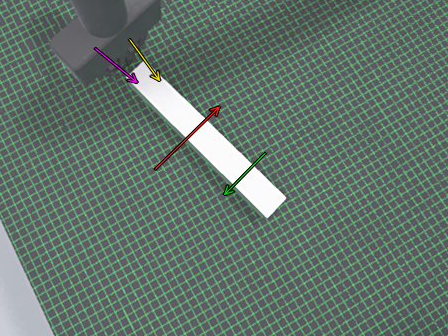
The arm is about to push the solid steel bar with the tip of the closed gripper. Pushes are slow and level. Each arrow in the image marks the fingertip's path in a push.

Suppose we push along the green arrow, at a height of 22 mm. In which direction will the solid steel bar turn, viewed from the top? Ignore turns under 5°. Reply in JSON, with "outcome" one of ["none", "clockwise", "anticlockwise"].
{"outcome": "clockwise"}
